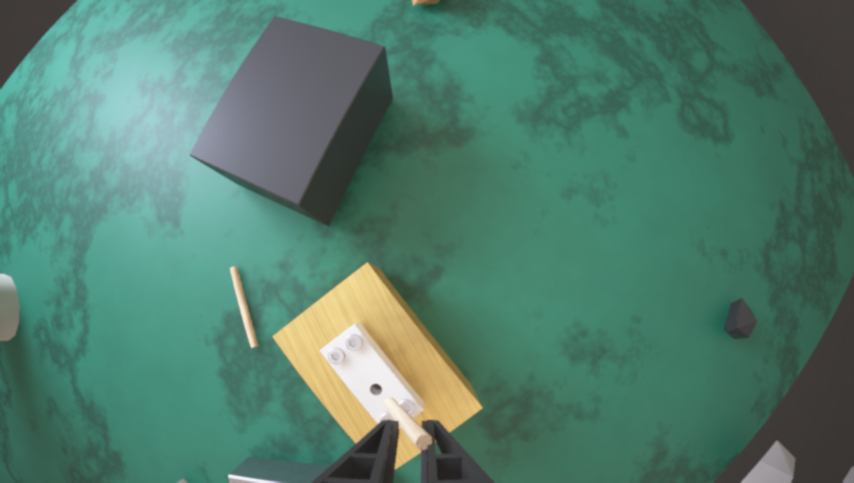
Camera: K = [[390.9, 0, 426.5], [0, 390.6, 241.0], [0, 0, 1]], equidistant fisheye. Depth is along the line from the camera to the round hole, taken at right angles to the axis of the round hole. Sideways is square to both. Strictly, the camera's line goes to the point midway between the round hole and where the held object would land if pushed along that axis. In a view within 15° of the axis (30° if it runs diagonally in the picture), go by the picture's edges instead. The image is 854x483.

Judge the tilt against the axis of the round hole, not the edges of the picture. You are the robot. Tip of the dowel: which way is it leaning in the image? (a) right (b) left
b
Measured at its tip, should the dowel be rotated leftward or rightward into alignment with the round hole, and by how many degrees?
Rightward, 12°
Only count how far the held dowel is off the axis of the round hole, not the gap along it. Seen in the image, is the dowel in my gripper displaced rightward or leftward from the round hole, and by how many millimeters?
Rightward, 6.6 mm
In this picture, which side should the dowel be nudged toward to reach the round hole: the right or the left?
It should be nudged toward the left.
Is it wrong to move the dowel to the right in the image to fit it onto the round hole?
Yes
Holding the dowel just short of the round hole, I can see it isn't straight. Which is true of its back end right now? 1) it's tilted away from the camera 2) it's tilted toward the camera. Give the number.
2
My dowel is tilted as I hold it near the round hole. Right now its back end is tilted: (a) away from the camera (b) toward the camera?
b
